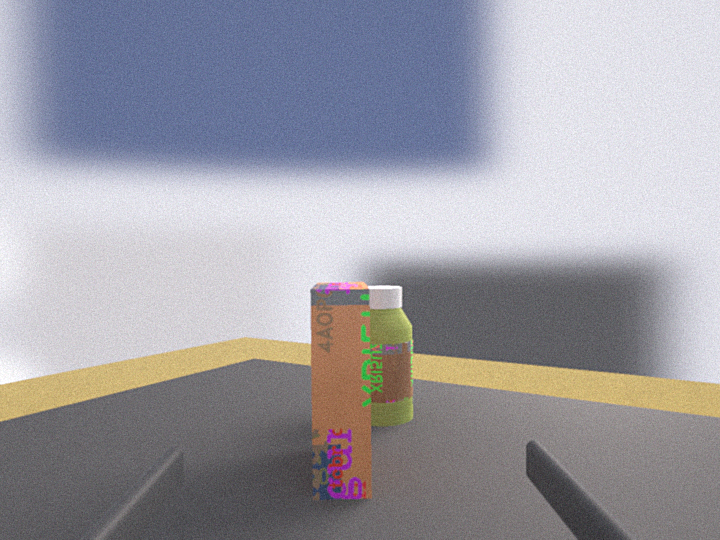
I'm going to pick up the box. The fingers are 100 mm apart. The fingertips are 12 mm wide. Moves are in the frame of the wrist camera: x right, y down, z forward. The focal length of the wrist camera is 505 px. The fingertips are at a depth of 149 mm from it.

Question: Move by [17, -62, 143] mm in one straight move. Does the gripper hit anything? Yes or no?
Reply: No

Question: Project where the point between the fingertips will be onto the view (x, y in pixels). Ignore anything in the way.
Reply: [386, 260]

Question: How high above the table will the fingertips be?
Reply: 105 mm
